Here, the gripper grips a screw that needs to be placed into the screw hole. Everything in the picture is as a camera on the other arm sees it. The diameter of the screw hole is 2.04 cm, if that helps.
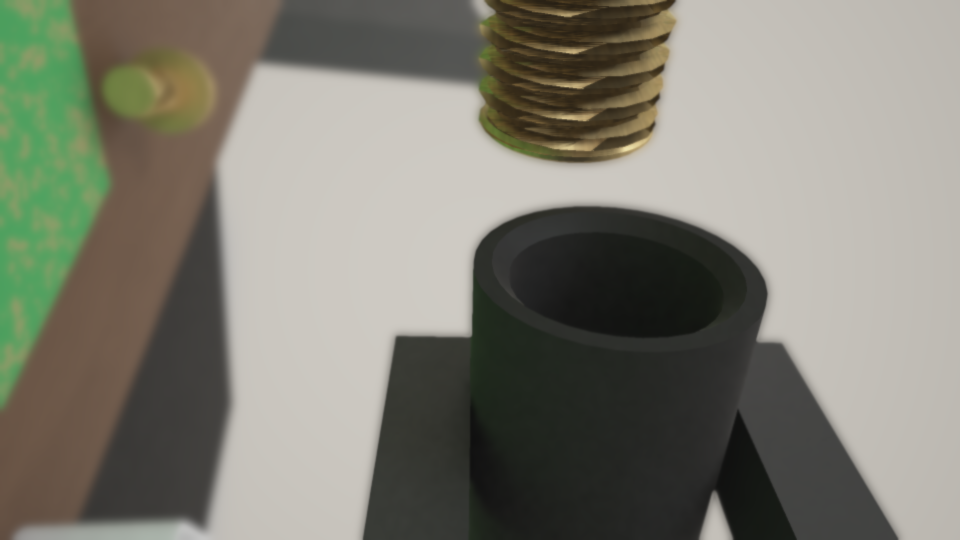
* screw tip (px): x=565, y=126
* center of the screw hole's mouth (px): x=616, y=264
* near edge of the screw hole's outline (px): x=615, y=324
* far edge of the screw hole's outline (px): x=617, y=219
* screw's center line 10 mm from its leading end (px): x=575, y=34
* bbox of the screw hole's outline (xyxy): [509, 218, 727, 325]
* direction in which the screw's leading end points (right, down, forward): [-0.02, 0.80, 0.59]
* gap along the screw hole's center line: 8.1 mm
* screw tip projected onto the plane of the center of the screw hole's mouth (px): x=559, y=193
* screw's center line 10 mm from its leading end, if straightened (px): x=573, y=32

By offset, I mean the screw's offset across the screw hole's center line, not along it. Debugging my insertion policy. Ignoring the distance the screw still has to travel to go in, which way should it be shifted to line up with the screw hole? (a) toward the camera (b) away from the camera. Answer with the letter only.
a

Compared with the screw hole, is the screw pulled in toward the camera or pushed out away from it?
Pushed out

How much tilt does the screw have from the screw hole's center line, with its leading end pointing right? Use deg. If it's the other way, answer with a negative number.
-1

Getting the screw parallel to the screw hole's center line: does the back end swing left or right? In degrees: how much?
1° left

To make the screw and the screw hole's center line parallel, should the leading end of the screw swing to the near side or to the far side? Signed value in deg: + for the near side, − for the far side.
+6
